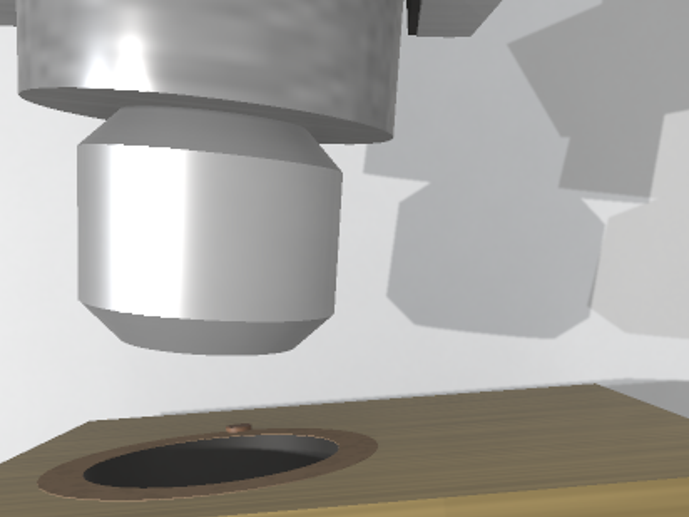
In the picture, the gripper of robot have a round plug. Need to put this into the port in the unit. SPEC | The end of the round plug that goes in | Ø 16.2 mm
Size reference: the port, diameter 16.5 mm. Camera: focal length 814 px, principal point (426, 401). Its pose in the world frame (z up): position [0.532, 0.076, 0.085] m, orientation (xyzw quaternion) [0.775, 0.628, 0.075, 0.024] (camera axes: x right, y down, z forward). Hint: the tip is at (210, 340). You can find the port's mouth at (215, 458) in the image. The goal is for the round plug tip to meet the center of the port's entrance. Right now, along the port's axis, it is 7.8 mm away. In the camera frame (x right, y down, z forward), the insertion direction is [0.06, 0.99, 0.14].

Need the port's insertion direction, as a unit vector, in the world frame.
[0.99, -0.14, 0.00]
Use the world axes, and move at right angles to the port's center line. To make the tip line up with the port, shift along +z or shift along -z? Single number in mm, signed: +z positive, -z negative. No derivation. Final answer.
0.9
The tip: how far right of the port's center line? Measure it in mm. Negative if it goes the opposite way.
0.4
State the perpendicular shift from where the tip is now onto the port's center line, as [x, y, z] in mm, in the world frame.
[0.0, -0.2, 0.9]
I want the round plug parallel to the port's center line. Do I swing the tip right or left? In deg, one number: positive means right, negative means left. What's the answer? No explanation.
7
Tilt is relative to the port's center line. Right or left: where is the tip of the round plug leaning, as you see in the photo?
left
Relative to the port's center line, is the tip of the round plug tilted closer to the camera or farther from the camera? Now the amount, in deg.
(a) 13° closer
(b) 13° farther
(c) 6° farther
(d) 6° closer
c
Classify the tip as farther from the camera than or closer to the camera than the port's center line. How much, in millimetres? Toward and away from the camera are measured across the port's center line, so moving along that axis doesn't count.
0.8 mm farther
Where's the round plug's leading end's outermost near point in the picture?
(210, 355)
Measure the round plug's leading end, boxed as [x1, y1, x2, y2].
[120, 328, 295, 355]
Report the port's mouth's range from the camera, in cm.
5.6 cm
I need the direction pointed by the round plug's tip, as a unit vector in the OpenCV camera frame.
[-0.09, 0.97, 0.21]
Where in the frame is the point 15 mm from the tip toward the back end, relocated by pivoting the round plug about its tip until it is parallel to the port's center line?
(186, 107)
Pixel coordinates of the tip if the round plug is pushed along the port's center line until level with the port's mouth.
(221, 455)
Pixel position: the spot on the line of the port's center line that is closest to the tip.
(204, 341)
